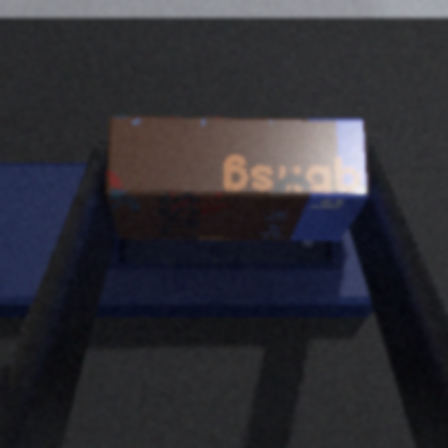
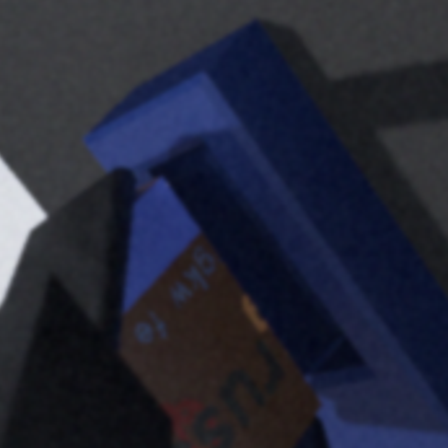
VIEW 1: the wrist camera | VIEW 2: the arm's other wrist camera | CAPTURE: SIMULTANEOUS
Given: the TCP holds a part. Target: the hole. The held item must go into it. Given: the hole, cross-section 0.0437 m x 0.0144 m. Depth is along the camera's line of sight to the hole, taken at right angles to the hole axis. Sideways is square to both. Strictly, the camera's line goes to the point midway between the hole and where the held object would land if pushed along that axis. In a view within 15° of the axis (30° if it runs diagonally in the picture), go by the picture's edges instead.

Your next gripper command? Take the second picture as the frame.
Shift the part 1.6 mm right and 1.5 mm towards the camera. Then guide it straight in.
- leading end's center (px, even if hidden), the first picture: [230, 206]
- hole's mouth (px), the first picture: [225, 226]
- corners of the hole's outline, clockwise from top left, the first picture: [120, 193], [330, 193], [333, 260], [117, 260]
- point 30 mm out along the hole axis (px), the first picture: [225, 179]
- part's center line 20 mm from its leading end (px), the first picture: [235, 175]
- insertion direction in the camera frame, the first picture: [0.00, 0.32, 0.95]
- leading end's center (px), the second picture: [217, 301]
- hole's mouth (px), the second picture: [252, 274]
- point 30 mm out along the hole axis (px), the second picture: [148, 406]
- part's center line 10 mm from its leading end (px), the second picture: [182, 342]
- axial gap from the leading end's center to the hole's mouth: 7.2 mm
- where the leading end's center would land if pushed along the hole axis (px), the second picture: [240, 272]
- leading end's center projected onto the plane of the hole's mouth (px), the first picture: [229, 217]

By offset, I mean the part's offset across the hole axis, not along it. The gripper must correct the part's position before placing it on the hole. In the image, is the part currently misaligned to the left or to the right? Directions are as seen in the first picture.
To the right

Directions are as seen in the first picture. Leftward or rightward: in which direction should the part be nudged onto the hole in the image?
Leftward
